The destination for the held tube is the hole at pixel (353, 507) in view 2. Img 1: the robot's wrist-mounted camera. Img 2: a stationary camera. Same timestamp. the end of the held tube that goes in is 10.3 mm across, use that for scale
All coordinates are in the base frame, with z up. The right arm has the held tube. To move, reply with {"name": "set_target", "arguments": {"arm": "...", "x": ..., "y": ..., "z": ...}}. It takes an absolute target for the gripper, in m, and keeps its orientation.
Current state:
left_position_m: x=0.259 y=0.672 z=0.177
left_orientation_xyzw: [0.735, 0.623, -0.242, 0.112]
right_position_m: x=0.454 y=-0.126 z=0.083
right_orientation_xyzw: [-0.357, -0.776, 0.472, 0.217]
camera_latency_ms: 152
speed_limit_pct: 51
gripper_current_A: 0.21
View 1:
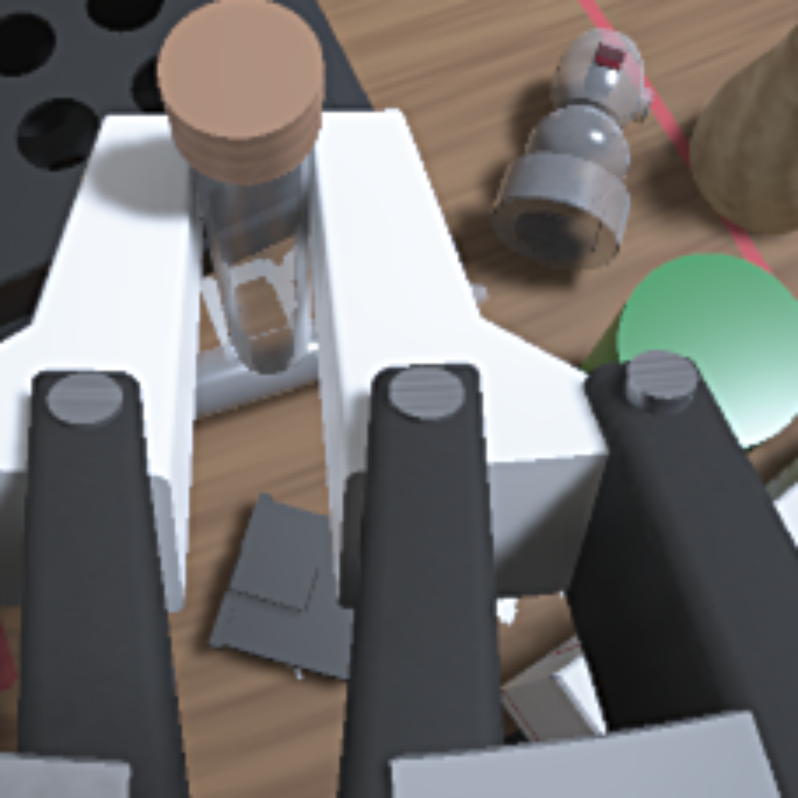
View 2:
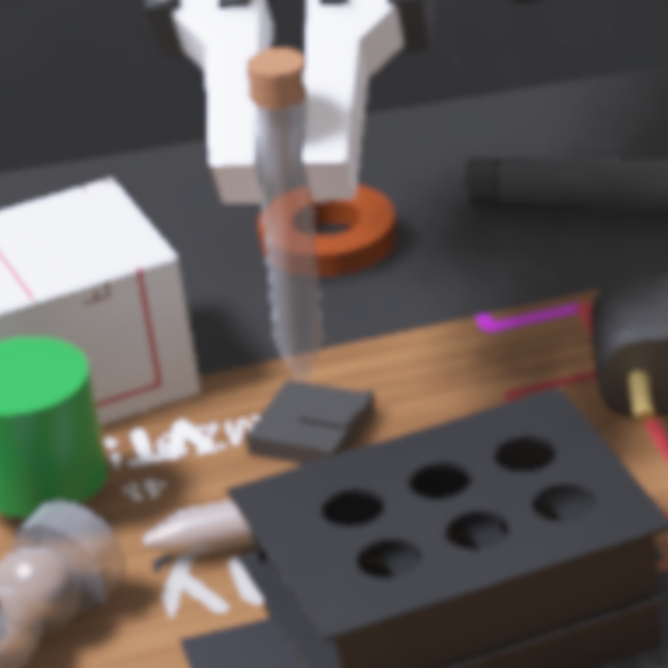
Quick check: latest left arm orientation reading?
[0.735, 0.623, -0.242, 0.112]
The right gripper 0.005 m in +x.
{"name": "set_target", "arguments": {"arm": "right", "x": 0.459, "y": -0.126, "z": 0.083}}
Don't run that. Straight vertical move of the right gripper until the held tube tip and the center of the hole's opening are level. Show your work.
Now at x=0.454 y=-0.126 z=0.083
Move by x=0.000 y=0.000 z=-0.002
x: 0.454 + 0.000 = 0.454
y: -0.126 + 0.000 = -0.126
z: 0.083 - 0.002 = 0.081
Answer: {"name": "set_target", "arguments": {"arm": "right", "x": 0.454, "y": -0.126, "z": 0.081}}
